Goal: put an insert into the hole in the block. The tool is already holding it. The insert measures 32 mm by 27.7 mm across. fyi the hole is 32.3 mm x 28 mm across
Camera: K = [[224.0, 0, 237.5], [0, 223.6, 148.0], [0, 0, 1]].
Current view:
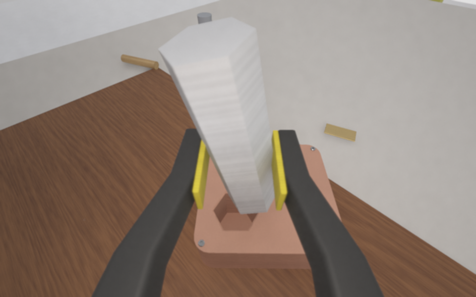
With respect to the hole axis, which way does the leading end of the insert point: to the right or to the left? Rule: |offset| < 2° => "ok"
Right
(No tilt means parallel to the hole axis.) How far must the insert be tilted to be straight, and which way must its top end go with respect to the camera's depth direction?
2 degrees, top end away from the camera
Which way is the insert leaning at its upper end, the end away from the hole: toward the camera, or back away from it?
Toward the camera
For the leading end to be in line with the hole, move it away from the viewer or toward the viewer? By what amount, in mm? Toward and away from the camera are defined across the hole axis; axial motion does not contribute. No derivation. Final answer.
2.2 mm toward
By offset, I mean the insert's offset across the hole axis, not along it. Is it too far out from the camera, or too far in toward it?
Too far out from the camera, 2.2 mm.
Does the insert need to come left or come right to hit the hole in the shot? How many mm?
Left, 10.7 mm
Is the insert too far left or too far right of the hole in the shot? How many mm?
Right, 10.7 mm
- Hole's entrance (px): (236, 210)
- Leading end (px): (252, 192)
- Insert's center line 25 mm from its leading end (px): (246, 170)
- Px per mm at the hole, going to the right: 1.4
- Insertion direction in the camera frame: [0.00, 0.67, 0.74]
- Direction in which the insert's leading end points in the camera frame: [0.20, 0.64, 0.74]
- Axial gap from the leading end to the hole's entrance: 20.9 mm
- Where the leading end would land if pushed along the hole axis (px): (251, 207)
